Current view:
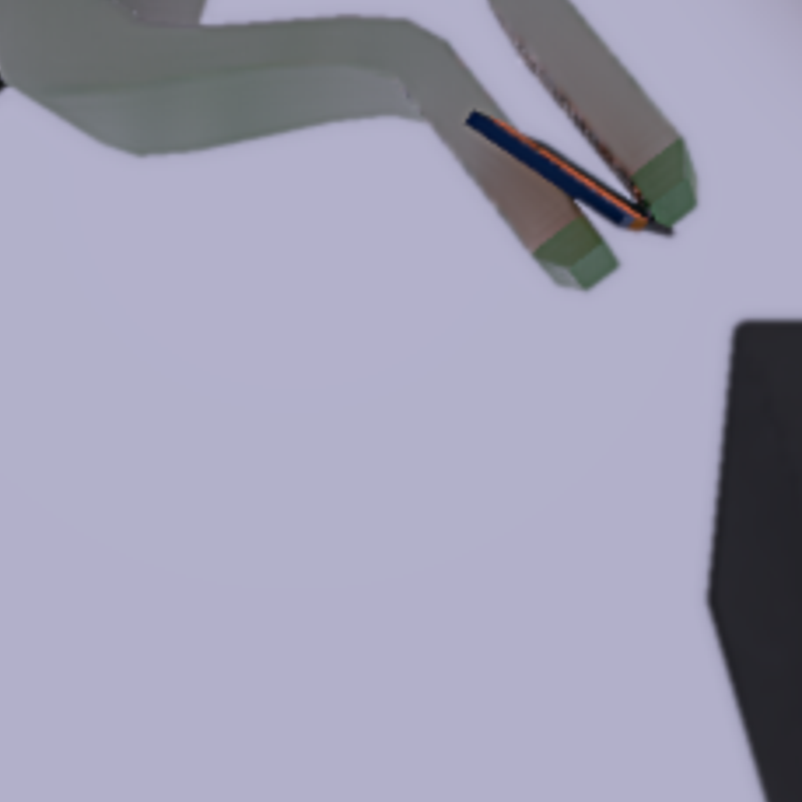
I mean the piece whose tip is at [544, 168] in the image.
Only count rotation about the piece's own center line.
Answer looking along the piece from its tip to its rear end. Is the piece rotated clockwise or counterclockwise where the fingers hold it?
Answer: counterclockwise
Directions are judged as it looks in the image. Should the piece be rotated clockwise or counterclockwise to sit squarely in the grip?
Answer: clockwise
